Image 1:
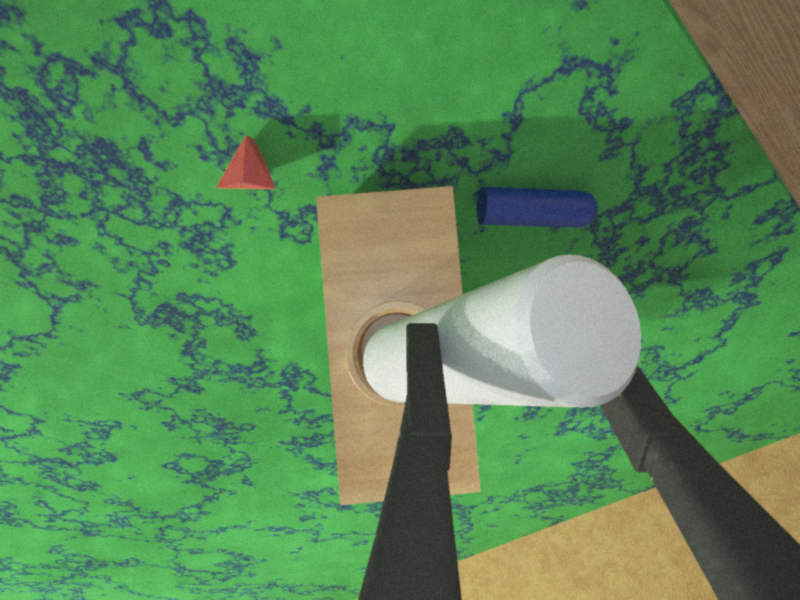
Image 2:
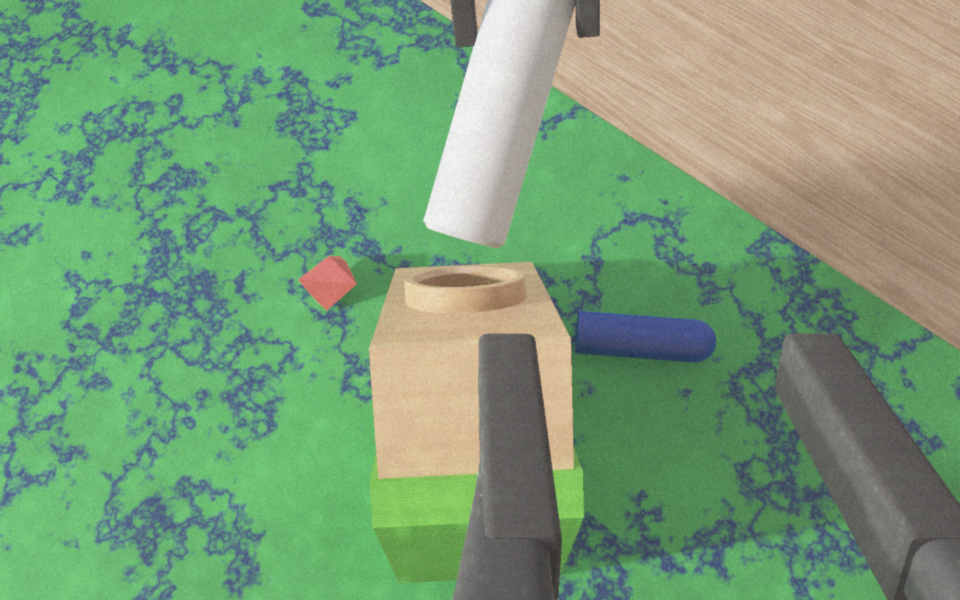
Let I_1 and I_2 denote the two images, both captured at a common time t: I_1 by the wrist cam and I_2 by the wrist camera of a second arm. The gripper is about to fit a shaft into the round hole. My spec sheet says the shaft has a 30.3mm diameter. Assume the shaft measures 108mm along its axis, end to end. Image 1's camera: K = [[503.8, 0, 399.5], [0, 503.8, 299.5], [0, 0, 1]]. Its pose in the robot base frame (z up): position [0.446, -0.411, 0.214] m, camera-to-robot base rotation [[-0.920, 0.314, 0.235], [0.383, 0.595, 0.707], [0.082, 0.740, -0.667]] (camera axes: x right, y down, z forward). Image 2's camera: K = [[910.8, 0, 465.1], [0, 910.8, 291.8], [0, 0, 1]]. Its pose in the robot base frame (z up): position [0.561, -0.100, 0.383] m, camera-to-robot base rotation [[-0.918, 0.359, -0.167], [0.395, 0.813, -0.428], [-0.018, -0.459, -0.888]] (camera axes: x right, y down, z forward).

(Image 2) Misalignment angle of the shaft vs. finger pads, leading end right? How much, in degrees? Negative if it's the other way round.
-20

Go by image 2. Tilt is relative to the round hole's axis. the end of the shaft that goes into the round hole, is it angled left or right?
left

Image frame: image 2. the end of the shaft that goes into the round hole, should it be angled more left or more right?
right

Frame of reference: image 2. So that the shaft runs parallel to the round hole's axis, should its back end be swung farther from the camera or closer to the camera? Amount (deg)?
closer, 6°

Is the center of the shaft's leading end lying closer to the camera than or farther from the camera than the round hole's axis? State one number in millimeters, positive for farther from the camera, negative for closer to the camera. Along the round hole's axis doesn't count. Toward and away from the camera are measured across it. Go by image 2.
-2.6
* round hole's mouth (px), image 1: (398, 353)
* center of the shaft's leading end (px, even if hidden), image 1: (399, 362)
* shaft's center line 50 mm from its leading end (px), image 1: (456, 351)
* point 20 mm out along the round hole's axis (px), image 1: (399, 356)
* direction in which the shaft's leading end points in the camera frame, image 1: [-0.34, 0.18, 0.92]
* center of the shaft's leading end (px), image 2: (462, 237)
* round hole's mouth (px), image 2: (464, 276)
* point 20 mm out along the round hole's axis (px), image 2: (462, 222)
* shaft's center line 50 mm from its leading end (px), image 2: (502, 102)
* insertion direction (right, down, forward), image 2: [0.05, 0.98, 0.21]
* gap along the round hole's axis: 14.6 mm
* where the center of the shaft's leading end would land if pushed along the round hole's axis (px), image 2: (464, 277)
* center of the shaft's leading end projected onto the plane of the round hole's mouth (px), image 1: (398, 359)
